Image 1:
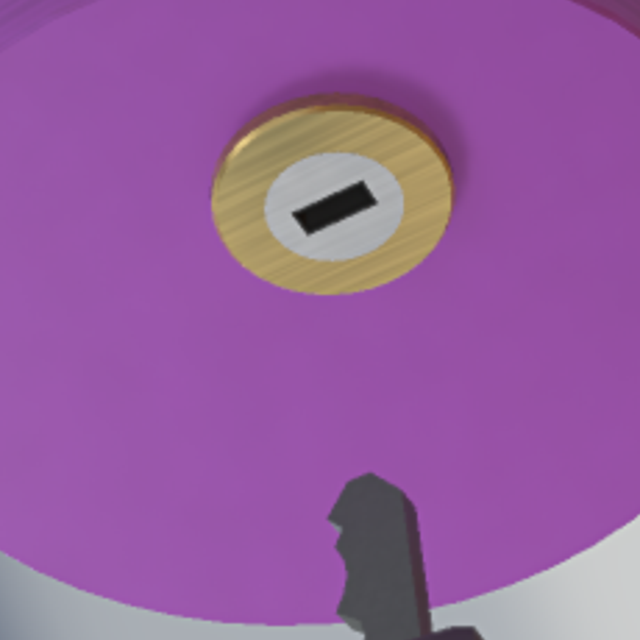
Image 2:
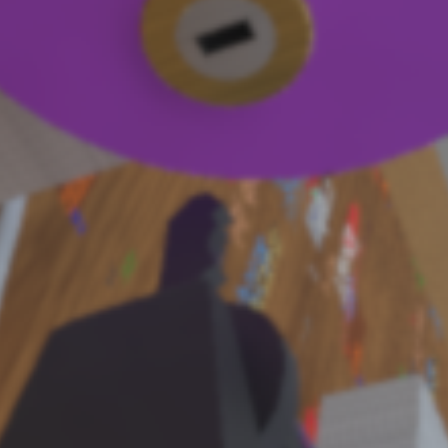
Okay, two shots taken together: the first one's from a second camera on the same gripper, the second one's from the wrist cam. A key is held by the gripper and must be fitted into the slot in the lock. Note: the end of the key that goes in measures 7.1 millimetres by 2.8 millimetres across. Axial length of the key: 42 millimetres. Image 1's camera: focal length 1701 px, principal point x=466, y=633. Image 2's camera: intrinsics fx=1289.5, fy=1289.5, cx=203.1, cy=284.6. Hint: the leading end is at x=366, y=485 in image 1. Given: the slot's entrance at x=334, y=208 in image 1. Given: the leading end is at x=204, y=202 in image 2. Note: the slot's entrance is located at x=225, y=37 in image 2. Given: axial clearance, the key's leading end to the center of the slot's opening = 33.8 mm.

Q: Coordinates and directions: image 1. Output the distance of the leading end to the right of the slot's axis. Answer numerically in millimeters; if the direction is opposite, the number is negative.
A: 0

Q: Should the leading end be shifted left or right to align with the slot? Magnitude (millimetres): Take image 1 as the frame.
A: 0 mm

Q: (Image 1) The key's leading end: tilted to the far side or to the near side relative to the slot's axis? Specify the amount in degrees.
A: 0°

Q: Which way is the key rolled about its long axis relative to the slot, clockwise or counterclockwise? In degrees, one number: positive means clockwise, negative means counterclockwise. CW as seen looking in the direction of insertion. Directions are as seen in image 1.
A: 0
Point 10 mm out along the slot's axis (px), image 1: x=343, y=282
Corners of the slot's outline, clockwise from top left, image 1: x=290, y=212, x=362, y=179, x=378, y=203, x=307, y=235
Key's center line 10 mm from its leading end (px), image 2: x=196, y=262
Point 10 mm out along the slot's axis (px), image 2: x=219, y=81
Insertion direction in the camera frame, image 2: [0.09, -0.69, 0.72]
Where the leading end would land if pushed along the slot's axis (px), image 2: x=226, y=36
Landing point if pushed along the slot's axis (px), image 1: x=333, y=210
